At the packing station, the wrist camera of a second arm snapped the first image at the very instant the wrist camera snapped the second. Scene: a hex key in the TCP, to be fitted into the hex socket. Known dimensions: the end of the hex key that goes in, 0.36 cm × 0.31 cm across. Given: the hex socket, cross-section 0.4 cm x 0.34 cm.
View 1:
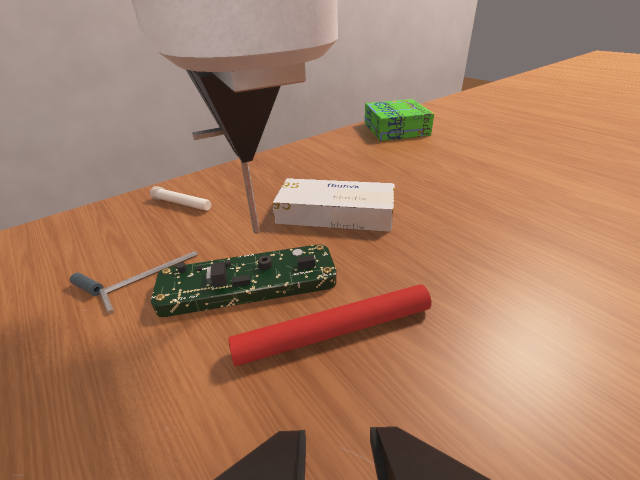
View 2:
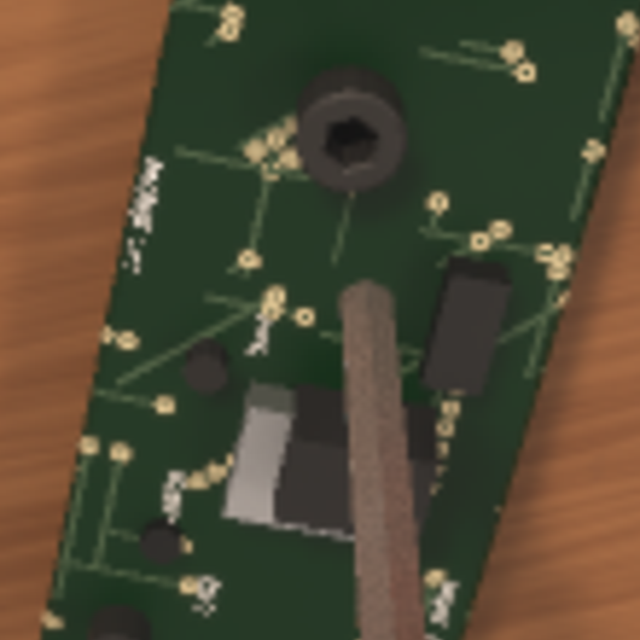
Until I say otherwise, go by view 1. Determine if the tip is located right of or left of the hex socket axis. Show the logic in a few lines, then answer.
Tip at (256, 232), hex socket at (264, 259)
Gap along the axis ≈ 20.1 mm
Pushed straight in, it lands at (261, 260)
Its miss has a component of 3.1 px left
Scale that way ≈ 1.73 px/mm
Offset = 3.1 / 1.73 = 1.8 mm
Final answer: left
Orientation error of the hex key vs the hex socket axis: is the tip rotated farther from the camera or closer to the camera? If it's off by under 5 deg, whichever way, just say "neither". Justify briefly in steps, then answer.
If it were straight, the hex key would be seen about 57° from end-on
It's seen about 56° from end-on
Its tail end leans 57 - 56 = 1° closer to the camera, so its tip points farther from the camera
Final answer: neither
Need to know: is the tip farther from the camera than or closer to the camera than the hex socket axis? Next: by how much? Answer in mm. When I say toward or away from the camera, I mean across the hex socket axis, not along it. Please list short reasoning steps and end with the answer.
View 1: tip at (256, 232), hex socket at (264, 259)
View 2: tip at (366, 303), hex socket at (350, 145)
Let g be the gap along the axis, d the offset away from view 1's camera, and s the offset to the right in view 1
s ≈ -1.8 mm
In view 1 it looks 15.3 mm out along the axis: 0.79 g + 0.61 d = 15.3
In view 2 it looks 0.7 mm across the axis (right is positive): -0.98 d + 0.21 s = 0.7
Solving: g = 20.2 mm, d = -1.1 mm
Final answer: closer, 1.1 mm
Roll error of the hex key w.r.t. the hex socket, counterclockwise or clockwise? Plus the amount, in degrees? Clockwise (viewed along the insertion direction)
Unclear from this view: probably between 3 deg clockwise and 27 deg counterclockwise. A closer look or another angle would help.
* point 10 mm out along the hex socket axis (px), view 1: (262, 245)
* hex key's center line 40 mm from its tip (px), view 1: (244, 165)
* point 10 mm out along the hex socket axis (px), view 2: (352, 205)
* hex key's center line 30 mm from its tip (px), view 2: (388, 581)
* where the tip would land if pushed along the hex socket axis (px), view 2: (361, 170)
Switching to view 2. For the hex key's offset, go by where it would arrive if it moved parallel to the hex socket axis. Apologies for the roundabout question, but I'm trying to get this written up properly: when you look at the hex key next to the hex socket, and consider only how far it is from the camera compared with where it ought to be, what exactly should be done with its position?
Move it closer to the camera
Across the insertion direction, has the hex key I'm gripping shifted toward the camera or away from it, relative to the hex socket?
It has shifted away from the camera.
